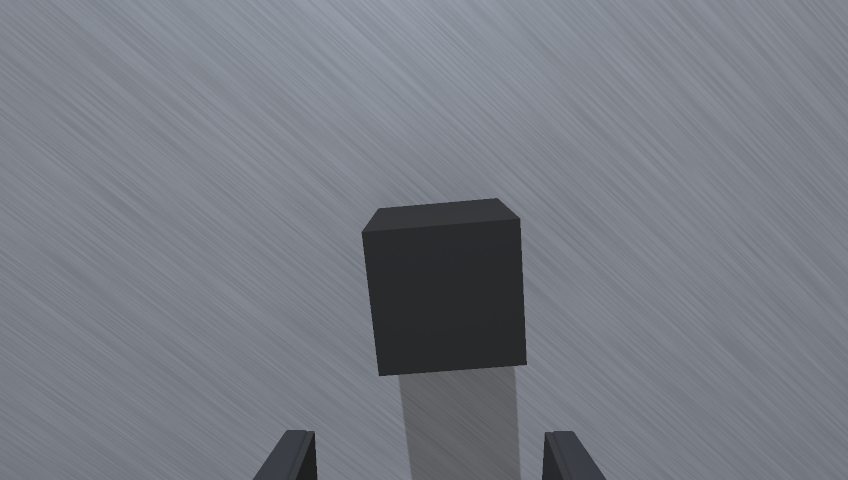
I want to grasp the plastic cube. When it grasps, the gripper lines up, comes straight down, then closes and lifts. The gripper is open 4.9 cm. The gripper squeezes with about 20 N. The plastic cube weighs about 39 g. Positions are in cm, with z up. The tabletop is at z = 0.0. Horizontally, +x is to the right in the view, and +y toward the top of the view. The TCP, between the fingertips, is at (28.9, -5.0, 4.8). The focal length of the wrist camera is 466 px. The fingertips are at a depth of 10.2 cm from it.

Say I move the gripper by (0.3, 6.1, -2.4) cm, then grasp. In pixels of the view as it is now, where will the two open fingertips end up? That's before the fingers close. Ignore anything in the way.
(340, 178) and (545, 177)

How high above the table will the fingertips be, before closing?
2.4 cm

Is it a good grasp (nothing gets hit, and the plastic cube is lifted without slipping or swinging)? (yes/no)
no

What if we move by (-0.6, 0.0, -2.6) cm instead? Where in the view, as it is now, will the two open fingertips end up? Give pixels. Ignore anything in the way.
(319, 401) and (498, 401)

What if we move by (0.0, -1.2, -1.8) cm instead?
(335, 460) and (523, 461)
